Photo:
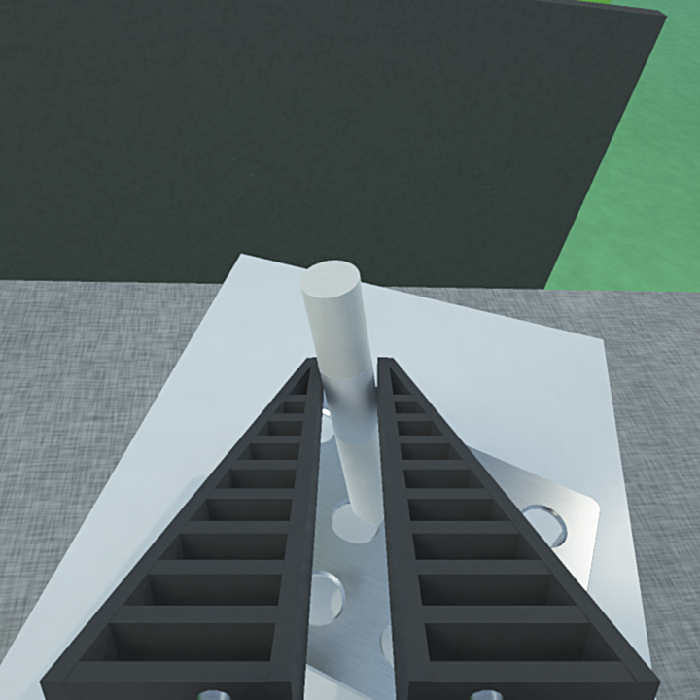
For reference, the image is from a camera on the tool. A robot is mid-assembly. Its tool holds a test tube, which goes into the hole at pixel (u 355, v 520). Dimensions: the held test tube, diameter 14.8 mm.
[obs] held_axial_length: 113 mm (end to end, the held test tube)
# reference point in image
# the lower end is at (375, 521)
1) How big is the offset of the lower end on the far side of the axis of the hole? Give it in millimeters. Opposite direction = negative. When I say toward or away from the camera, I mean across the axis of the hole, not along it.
-11.6
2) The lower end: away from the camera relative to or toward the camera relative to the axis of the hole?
toward
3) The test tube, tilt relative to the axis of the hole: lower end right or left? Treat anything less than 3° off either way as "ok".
right
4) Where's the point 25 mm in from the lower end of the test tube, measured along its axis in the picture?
(368, 483)
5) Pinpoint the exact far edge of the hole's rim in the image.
(361, 501)
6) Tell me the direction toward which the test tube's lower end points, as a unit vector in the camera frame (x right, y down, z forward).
[0.13, 0.71, 0.69]
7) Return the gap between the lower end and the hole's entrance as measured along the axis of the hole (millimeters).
21.7
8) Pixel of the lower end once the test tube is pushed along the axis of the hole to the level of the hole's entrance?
(366, 550)
